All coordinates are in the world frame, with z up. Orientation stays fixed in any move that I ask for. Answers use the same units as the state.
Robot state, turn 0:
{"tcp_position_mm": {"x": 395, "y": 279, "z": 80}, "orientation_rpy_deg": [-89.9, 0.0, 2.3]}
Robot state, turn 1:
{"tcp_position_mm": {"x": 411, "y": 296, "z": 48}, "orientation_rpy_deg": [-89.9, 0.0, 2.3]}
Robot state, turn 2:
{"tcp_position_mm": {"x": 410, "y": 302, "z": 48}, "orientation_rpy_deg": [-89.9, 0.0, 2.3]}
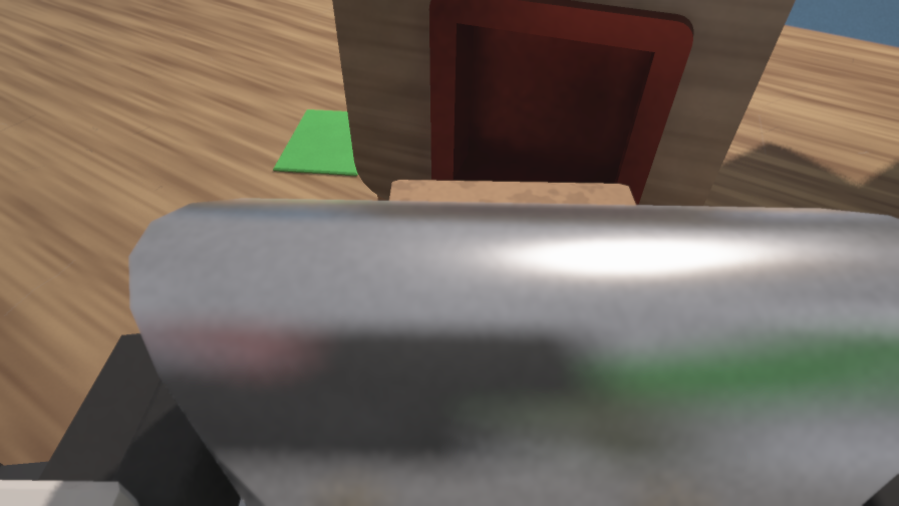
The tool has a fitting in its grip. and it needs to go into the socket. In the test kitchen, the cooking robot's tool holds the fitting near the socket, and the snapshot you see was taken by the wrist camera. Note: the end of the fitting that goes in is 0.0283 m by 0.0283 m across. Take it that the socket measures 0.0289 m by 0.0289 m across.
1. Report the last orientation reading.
[-89.9, 0.0, 2.3]

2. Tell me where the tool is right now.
{"x": 410, "y": 302, "z": 48}

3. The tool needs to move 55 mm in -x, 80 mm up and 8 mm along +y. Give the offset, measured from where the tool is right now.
{"x": -55, "y": 8, "z": 80}
